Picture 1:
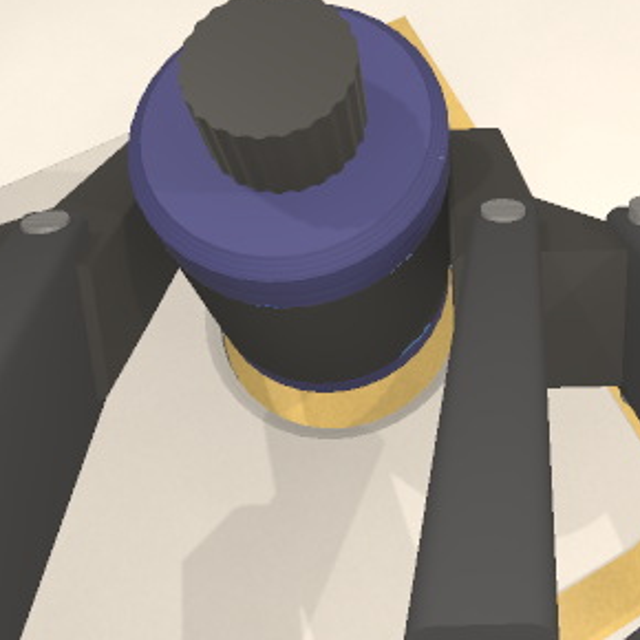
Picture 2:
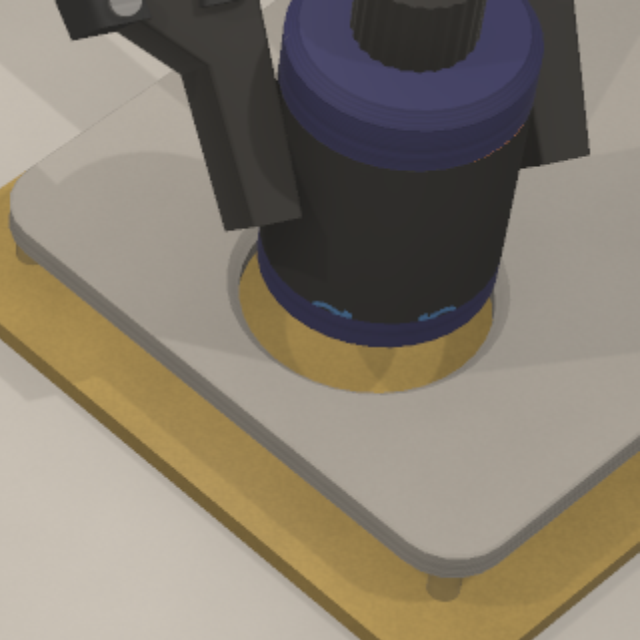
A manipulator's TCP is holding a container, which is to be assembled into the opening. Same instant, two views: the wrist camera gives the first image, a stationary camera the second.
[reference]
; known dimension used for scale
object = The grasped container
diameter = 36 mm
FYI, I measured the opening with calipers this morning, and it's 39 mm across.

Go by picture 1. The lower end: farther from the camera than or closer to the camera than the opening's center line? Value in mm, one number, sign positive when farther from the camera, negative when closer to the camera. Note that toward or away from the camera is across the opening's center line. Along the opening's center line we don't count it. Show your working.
Picture 1: lower end at (334, 279), opening at (338, 301)
Picture 2: lower end at (375, 264), opening at (368, 285)
Let g be the gap along the axis, d the offset away from picture 1's camera, and s the offset to the right in picture 1
s ≈ 0.4 mm
In picture 1 it looks 3.4 mm out along the axis: 0.35 g + 0.94 d = 3.4
In picture 2 it looks 3.2 mm out along the axis: 0.67 g - 0.53 d - 0.53 s = 3.2
Solving: g = 6.1 mm, d = 1.3 mm
Final answer: 1.3

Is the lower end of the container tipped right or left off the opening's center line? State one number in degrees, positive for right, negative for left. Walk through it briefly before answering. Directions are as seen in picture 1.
Lower end at (334, 279)
50 mm back along its center line: (285, 117)
If it were straight, that would be at (285, 117)
The difference has a component of 0.0 px right
At about 9.21 px/mm, that's 0.0 / 9.21 = 0.0 mm
Its rear end leans asin(0.0 / 50) = 0° that way
Final answer: 0
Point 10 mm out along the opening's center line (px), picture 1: (331, 279)
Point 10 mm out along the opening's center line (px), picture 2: (375, 240)
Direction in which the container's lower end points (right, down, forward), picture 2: [0.02, 0.58, 0.81]
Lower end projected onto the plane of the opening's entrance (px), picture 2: (371, 291)
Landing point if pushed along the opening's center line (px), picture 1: (338, 293)

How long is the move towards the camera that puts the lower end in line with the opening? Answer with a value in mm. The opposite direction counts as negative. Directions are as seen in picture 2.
-1.2

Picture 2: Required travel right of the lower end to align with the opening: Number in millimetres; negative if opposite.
-0.6
